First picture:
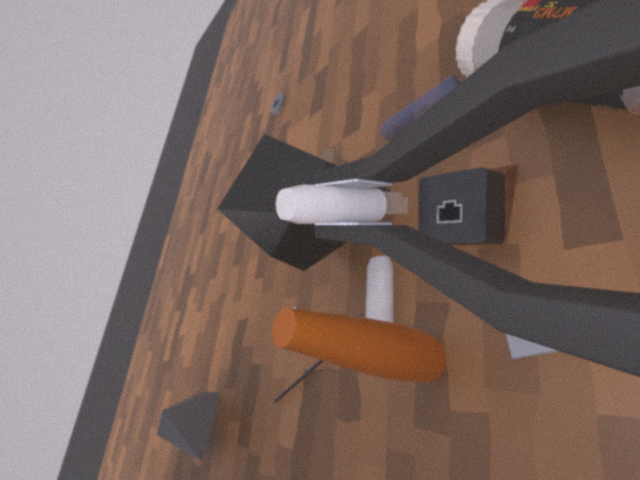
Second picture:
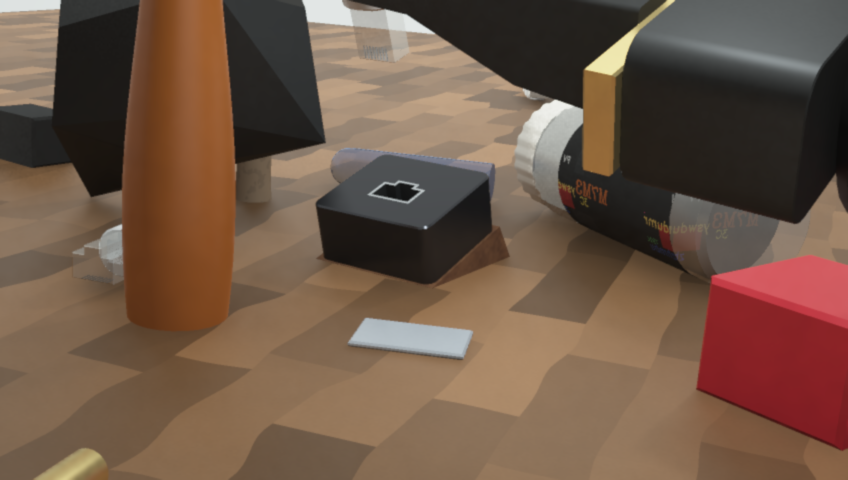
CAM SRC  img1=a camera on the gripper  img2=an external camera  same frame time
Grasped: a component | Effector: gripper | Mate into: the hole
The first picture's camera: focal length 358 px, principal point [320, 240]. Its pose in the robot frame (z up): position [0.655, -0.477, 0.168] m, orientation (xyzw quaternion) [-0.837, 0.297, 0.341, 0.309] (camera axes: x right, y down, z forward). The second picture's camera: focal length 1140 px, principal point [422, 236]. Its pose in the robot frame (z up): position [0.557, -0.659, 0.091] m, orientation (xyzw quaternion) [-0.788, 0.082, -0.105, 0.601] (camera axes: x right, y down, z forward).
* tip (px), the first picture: [397, 205]
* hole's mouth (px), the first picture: [449, 213]
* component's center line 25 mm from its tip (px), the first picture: [353, 205]
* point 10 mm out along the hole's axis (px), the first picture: [437, 212]
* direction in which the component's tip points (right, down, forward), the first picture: [0.81, -0.05, 0.59]
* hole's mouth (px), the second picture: [396, 192]
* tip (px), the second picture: [384, 56]
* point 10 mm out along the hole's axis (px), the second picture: [392, 160]
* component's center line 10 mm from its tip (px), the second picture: [377, 19]
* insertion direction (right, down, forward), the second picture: [0.09, 0.87, 0.48]
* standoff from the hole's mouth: 40.0 mm
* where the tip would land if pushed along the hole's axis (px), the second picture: [400, 192]
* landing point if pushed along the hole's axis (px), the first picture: [451, 212]

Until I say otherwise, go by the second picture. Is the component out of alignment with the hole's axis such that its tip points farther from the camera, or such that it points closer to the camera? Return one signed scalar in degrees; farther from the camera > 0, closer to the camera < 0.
2

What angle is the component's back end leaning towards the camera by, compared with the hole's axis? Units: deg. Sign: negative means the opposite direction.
2

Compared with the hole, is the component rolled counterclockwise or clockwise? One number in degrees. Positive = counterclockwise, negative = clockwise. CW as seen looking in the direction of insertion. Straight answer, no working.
-2

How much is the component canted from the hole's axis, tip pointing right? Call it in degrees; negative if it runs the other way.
4

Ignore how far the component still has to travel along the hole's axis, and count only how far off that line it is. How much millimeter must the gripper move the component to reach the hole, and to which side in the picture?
1.1 mm to the left

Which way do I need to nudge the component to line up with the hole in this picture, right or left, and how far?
Left, 1.1 mm
